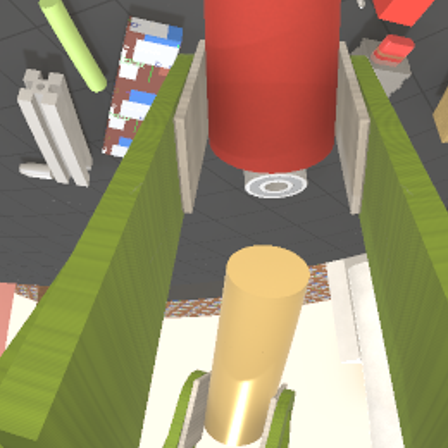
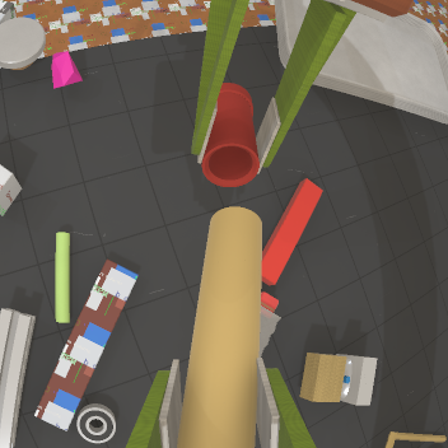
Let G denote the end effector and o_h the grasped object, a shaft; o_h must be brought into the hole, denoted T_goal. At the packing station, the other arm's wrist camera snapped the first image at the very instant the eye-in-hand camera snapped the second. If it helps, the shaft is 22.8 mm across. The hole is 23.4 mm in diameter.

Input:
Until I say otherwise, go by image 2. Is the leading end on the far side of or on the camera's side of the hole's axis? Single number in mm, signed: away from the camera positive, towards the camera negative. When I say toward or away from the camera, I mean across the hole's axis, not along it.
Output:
-4.5

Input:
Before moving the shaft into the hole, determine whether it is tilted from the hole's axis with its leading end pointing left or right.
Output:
Right

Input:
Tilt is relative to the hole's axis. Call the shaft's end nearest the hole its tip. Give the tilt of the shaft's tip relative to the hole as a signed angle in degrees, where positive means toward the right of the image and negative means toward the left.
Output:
+6.1°

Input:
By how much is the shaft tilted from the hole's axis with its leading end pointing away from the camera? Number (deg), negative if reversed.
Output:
4.6

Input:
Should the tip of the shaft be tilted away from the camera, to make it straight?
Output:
No

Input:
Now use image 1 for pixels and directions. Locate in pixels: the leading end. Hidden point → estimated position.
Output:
(268, 270)

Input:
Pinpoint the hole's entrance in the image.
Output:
(271, 138)

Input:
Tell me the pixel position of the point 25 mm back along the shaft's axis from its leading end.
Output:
(257, 321)

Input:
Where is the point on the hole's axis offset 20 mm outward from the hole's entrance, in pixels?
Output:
(271, 198)

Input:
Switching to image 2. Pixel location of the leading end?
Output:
(236, 226)

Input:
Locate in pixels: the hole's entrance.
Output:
(230, 166)

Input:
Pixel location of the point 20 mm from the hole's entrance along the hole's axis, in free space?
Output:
(232, 193)

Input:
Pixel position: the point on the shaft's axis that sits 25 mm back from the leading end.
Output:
(232, 271)

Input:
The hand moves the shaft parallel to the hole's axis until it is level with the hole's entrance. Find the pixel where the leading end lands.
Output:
(231, 159)

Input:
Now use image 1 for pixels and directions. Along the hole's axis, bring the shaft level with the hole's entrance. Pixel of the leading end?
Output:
(268, 148)

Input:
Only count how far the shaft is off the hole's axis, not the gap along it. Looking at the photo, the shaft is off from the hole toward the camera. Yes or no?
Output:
Yes

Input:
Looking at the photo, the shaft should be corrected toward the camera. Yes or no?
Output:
No

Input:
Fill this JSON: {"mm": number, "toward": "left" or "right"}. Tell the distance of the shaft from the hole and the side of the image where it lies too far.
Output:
{"mm": 0.8, "toward": "left"}
